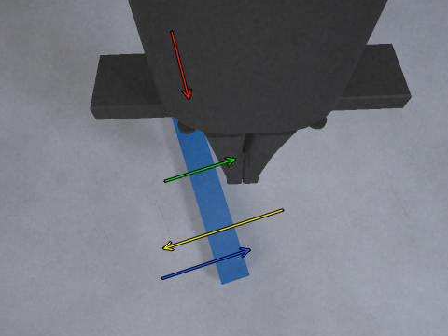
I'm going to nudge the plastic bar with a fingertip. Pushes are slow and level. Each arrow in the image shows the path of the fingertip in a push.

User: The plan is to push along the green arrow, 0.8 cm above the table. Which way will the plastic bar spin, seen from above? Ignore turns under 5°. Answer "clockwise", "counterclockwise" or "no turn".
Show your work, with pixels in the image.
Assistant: The push goes from (165, 181) to (234, 159).
In the image, it goes mostly right.
The center of mass is at (205, 179).
The push's line passes above the center of mass.
Pushing right, above the center of mass, turns it clockwise.
Answer: clockwise
